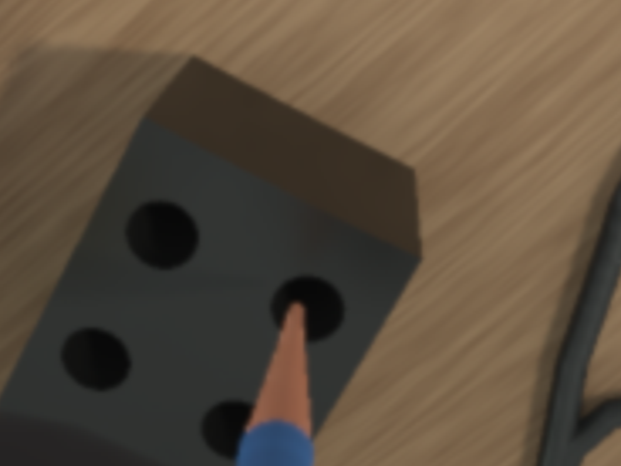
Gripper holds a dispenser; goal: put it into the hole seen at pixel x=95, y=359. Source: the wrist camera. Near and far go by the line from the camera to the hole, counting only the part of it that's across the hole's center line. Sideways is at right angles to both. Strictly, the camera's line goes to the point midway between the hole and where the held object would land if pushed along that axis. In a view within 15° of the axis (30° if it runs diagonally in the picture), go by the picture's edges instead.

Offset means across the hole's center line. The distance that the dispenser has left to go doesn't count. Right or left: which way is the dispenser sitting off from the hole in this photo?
right

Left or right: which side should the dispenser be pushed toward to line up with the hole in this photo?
left

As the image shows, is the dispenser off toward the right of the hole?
Yes

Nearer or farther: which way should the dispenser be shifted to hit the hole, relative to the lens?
Farther

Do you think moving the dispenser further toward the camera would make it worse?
Yes

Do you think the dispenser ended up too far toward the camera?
Yes
